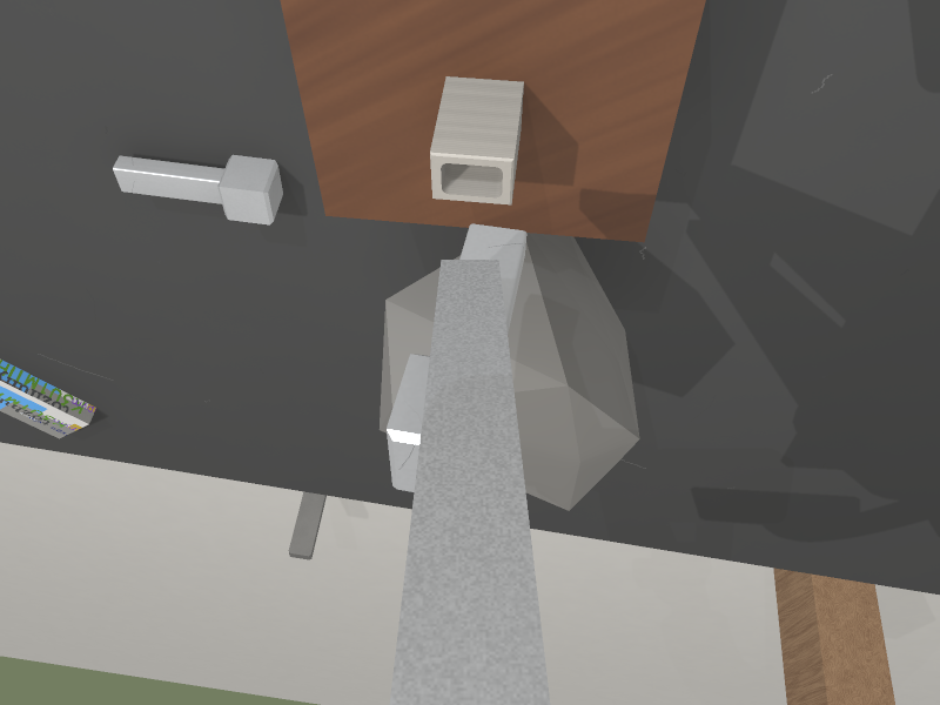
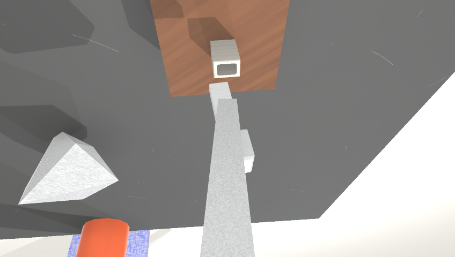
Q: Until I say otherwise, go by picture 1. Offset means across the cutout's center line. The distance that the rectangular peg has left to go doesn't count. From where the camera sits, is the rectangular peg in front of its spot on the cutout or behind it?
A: in front

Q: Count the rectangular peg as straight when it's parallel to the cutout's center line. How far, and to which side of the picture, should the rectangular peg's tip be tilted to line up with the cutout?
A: 5° to the left

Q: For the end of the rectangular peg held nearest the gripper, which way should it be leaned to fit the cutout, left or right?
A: right

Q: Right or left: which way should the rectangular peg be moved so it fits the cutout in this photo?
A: left

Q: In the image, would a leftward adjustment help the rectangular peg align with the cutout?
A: Yes

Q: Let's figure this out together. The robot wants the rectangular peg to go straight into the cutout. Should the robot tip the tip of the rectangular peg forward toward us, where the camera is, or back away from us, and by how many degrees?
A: Forward toward us, 6 degrees.
